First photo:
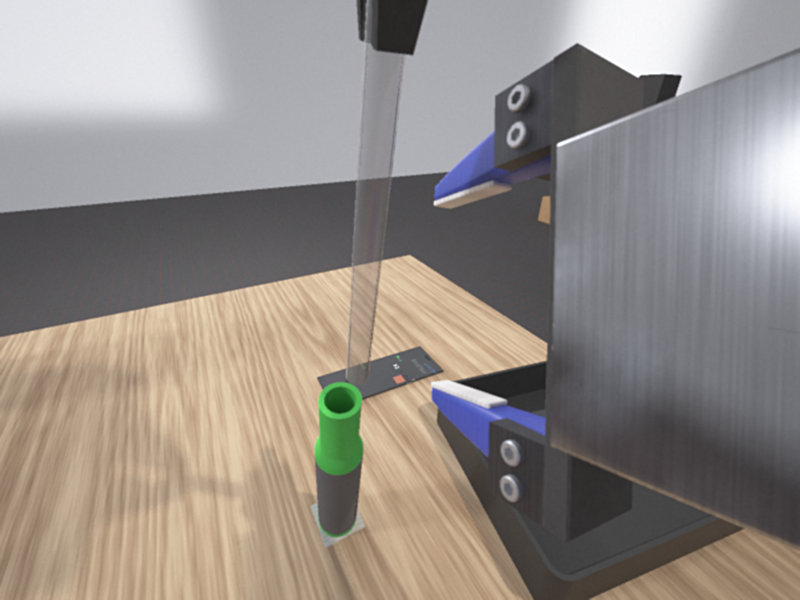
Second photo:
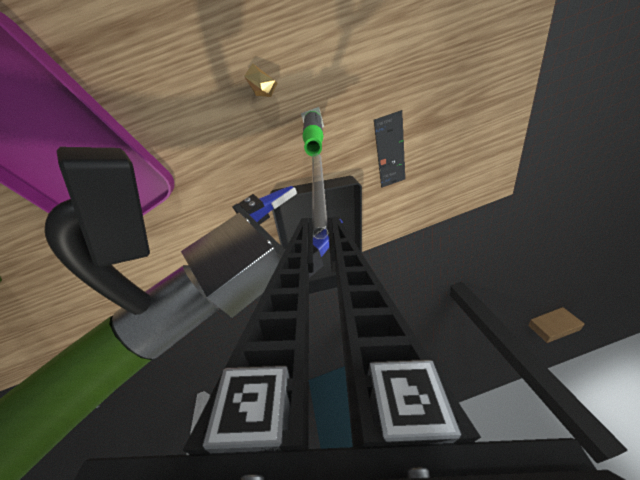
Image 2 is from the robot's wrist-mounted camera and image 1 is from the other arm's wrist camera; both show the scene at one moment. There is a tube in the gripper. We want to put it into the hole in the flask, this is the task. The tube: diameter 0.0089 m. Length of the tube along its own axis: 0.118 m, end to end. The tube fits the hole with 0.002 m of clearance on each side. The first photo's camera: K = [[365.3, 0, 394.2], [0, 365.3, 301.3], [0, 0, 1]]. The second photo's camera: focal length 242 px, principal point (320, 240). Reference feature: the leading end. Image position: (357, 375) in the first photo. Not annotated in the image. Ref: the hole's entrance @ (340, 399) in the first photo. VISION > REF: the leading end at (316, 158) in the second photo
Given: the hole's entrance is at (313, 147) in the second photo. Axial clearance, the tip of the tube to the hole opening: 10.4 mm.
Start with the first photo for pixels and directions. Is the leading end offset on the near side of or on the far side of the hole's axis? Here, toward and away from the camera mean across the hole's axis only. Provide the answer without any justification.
Far side

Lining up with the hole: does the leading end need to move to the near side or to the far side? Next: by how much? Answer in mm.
Near side, 4 mm

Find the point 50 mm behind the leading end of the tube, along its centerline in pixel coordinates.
(366, 271)

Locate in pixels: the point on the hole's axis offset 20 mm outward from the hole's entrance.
(341, 367)

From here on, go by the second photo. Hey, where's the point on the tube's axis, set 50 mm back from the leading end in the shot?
(317, 181)

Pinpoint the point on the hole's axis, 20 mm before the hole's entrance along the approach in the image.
(313, 154)

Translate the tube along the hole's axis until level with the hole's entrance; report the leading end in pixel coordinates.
(316, 154)

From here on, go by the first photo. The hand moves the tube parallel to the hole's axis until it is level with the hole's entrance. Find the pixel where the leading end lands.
(356, 391)
